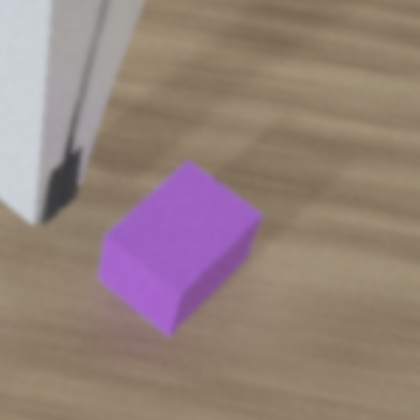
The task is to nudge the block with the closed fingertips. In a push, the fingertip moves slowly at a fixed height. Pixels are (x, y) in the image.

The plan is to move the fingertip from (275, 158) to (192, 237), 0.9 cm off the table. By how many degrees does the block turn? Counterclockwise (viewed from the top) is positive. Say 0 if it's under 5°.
0
